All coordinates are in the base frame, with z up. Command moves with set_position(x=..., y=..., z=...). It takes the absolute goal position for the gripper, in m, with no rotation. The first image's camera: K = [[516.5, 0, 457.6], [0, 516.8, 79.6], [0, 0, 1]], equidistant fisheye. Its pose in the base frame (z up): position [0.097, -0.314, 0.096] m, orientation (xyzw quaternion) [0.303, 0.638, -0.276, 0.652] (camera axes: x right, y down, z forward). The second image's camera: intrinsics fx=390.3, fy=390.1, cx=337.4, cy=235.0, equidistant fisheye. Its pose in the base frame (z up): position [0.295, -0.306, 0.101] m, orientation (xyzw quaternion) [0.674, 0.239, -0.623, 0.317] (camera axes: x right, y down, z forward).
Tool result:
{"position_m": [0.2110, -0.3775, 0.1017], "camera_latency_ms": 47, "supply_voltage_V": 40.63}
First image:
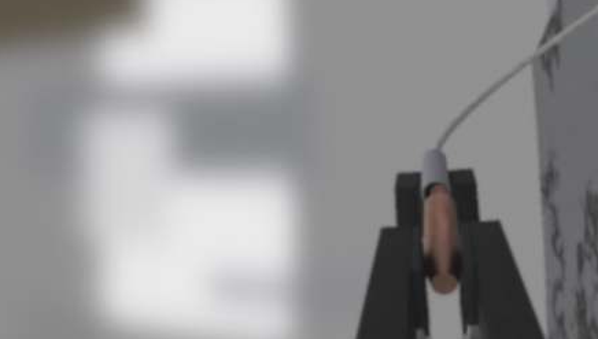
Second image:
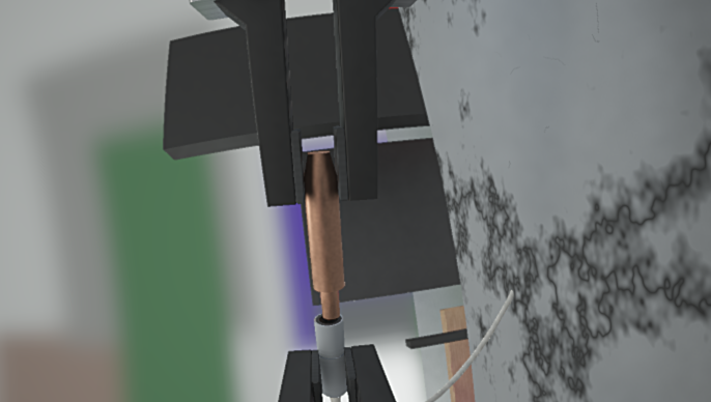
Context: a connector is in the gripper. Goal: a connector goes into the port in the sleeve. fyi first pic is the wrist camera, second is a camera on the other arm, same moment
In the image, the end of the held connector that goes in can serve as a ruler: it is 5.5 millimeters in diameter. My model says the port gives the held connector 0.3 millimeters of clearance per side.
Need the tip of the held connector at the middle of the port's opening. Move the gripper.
set_position(x=0.2117, y=-0.3772, z=0.1027)
